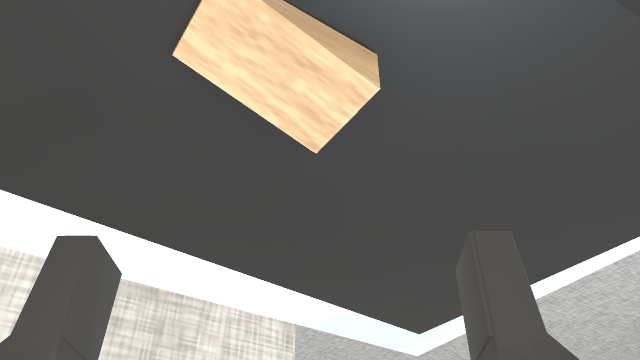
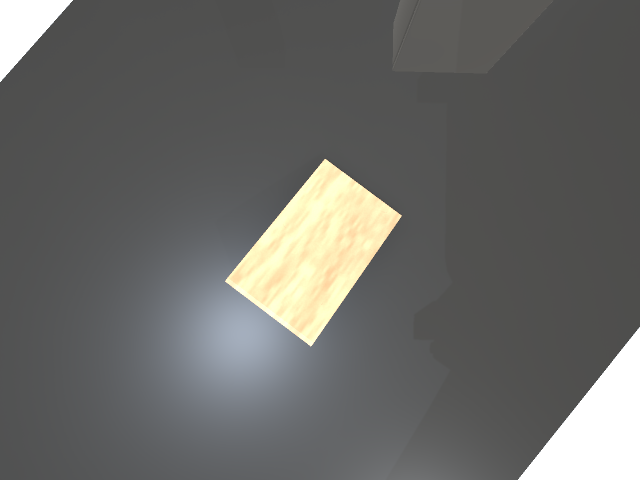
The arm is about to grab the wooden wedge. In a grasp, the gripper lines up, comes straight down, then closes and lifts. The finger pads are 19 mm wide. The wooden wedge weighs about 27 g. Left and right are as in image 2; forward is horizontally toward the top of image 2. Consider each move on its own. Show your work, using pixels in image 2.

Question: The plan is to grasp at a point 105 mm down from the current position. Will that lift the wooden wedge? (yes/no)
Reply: Open fingertips: [366, 370] and [370, 177]
Their height above the table: 10 mm
Way in: clear.
The fingers overlap it by 5 mm from their tips.
They meet a corner or a slope.
That's too steep for friction to hold.
Answer: no

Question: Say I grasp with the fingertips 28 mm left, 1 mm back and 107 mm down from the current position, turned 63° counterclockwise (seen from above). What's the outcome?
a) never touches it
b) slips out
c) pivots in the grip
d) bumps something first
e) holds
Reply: Open fingertips: [225, 230] and [393, 320]
Their height above the table: 8 mm
Way in: clear.
The fingers overlap it by 12 mm from their tips.
Width at the pads: 49 mm
Once gripped, the pads press on it about 5° from head-on.
Weight: about 27 g
Center of mass: [306, 262], 5 mm horizontally from the middle of where it's gripped
The pads can hold that.
Answer: e

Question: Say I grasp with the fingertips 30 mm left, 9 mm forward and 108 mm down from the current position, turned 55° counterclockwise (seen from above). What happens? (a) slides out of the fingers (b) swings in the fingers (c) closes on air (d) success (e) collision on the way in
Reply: Open fingertips: [228, 198] and [381, 310]
Their height above the table: 7 mm
Way in: clear.
The fingers overlap it by 10 mm from their tips.
Width at the pads: 47 mm
Once gripped, the pads press on it head-on.
Weight: about 27 g
Center of mass: [306, 262], 3 mm horizontally from the middle of where it's gripped
The pads can hold that.
Answer: d

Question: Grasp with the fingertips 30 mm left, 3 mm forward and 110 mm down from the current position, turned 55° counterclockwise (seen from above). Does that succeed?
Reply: Open fingertips: [229, 210] and [380, 321]
Their height above the table: 5 mm
Way in: clear.
The fingers overlap it by 13 mm from their tips.
Width at the pads: 47 mm
Once gripped, the pads press on it head-on.
Weight: about 27 g
Center of mass: [306, 262], 2 mm horizontally from the middle of where it's gripped
The pads can hold that.
Answer: Yes
